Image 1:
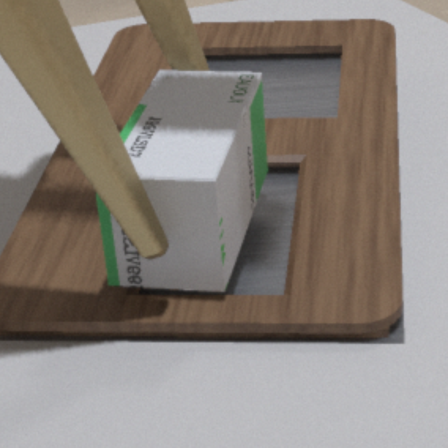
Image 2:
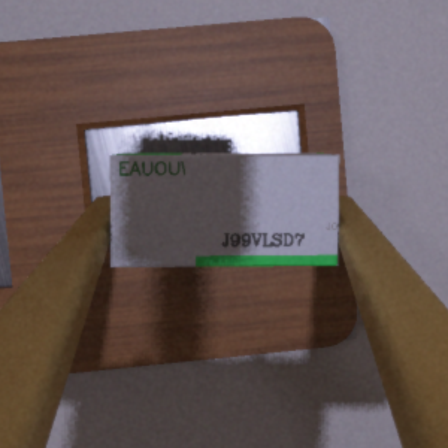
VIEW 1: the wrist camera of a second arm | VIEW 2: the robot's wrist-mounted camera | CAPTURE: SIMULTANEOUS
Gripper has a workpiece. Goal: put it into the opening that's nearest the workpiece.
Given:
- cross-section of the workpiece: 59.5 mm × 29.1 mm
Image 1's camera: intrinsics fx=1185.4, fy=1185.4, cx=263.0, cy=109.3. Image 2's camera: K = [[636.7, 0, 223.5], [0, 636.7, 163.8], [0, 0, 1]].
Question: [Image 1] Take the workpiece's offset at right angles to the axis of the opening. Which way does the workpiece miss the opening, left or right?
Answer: left

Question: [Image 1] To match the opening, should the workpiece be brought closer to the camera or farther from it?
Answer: Farther

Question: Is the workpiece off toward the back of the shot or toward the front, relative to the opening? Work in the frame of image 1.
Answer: Toward the front

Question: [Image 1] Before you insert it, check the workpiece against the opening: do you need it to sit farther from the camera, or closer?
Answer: Farther

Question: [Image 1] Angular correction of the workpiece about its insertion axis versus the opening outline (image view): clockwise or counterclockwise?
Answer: counterclockwise
